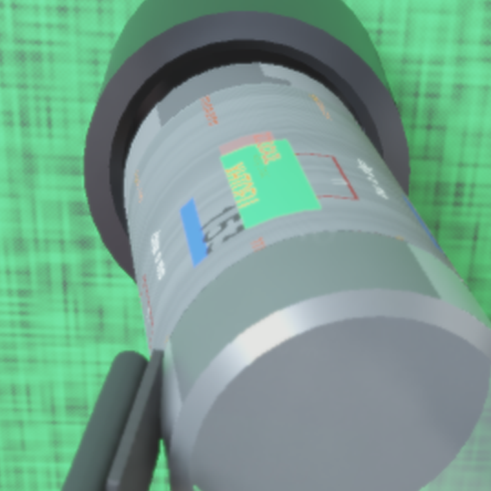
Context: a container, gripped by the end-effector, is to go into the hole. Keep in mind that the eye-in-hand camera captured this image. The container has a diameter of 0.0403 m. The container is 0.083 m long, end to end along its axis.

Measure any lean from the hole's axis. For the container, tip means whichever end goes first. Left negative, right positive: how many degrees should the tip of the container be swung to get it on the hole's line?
8°
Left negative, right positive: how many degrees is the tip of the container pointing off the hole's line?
-8°
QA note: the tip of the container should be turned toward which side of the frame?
Right
